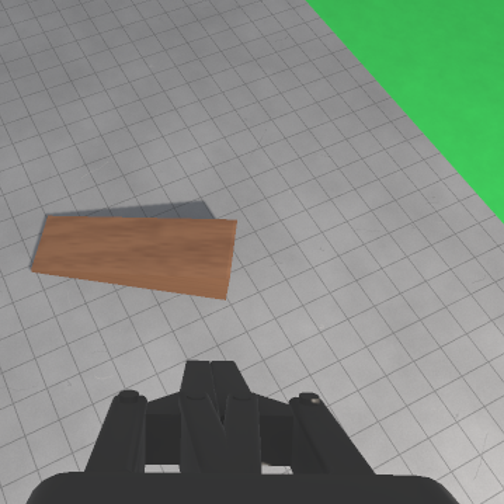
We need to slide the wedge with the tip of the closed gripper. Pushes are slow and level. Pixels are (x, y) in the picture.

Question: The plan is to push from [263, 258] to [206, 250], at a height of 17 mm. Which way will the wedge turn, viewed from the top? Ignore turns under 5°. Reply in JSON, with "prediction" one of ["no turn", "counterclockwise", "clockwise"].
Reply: {"prediction": "no turn"}
